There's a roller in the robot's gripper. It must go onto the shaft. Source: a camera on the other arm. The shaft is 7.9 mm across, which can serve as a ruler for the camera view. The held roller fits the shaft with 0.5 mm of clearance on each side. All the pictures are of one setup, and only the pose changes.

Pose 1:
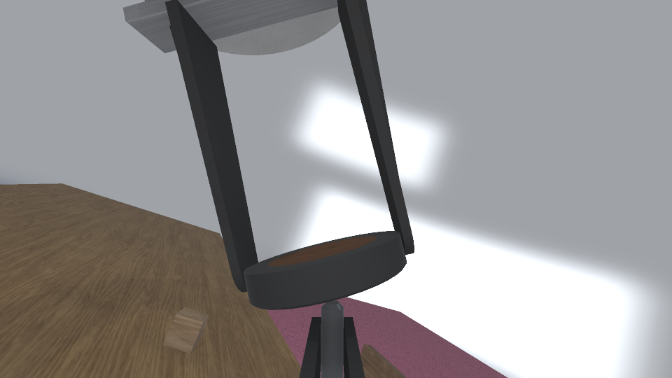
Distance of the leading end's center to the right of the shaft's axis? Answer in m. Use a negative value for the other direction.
-0.001

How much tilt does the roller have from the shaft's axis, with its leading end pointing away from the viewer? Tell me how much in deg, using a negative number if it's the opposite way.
-1
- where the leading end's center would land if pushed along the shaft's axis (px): [329, 305]
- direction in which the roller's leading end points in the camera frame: [0.23, 0.97, -0.08]

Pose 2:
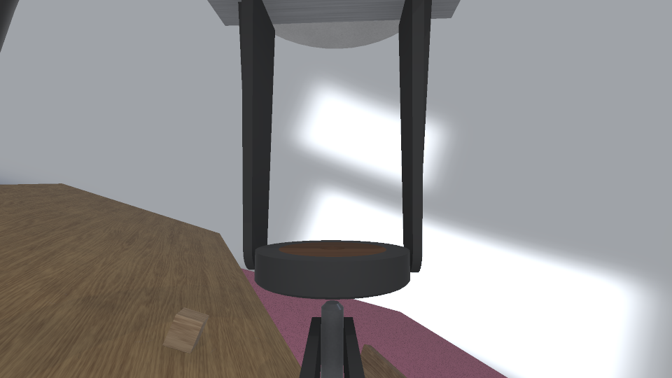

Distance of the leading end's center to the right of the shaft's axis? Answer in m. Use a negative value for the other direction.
0.000

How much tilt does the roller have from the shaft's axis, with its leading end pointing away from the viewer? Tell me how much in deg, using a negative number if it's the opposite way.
0
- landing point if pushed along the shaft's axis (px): [332, 302]
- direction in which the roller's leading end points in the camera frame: [0.00, 1.00, -0.07]

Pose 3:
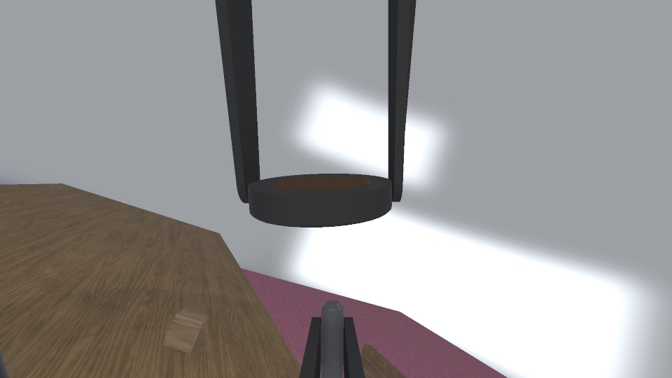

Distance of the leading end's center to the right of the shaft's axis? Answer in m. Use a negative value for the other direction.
-0.004

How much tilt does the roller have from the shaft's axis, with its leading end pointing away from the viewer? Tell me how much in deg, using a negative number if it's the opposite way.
14
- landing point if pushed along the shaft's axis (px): [320, 295]
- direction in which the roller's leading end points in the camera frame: [0.02, 0.99, 0.17]

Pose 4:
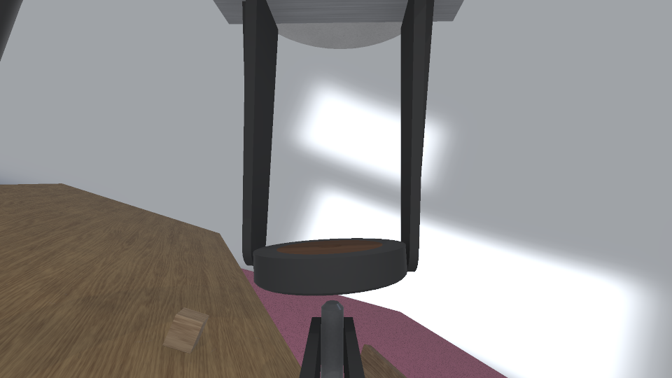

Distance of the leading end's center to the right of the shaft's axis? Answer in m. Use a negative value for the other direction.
-0.001

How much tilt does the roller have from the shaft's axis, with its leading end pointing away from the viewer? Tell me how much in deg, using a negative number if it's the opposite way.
0
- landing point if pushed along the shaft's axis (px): [330, 301]
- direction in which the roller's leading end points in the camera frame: [0.05, 1.00, -0.07]

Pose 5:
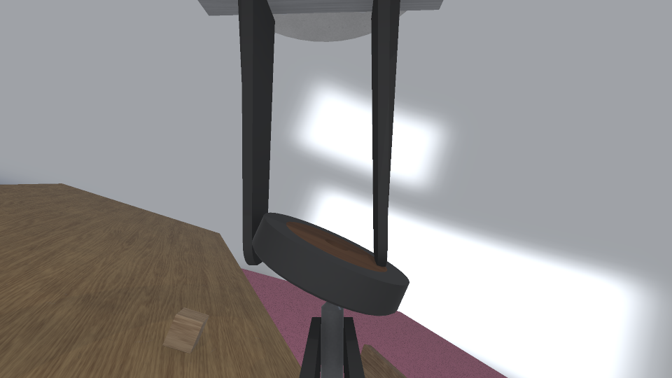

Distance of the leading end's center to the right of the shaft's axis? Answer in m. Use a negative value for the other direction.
-0.003

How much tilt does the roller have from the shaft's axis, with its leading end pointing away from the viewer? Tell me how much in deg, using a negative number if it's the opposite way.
4
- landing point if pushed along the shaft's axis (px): [324, 304]
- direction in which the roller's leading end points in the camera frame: [-0.41, 0.91, -0.01]

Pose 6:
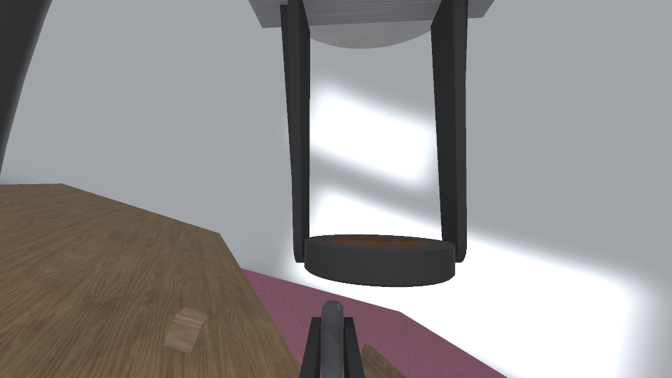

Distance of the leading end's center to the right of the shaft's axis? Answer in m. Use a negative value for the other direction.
0.016

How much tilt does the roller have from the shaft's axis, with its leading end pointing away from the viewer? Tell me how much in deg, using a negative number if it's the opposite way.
0
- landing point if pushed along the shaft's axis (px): [377, 299]
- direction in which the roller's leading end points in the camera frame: [-0.02, 1.00, -0.07]
